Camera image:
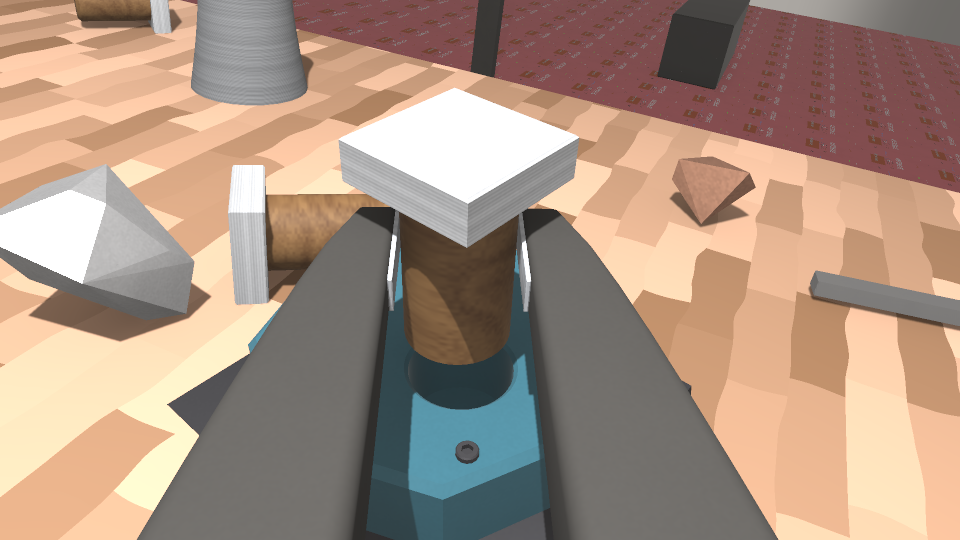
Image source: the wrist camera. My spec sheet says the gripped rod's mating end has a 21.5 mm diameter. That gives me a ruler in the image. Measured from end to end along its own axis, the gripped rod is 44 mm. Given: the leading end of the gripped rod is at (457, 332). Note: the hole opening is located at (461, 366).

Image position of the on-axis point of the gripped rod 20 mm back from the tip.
(458, 253)

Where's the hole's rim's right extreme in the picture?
(513, 366)

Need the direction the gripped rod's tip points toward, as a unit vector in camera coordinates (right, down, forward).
[-0.03, 0.79, 0.61]

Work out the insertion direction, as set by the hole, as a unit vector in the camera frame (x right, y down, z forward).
[-0.03, 0.79, 0.61]

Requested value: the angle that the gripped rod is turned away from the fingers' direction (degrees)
90.3

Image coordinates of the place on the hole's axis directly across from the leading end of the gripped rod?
(461, 347)

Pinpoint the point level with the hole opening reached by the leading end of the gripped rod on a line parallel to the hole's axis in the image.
(456, 351)

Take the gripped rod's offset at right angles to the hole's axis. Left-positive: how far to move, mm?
-0.9 mm

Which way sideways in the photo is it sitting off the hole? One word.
left

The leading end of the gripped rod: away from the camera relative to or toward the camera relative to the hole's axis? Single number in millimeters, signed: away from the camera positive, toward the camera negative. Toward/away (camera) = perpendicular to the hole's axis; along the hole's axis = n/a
4.2

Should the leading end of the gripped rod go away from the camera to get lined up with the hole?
no
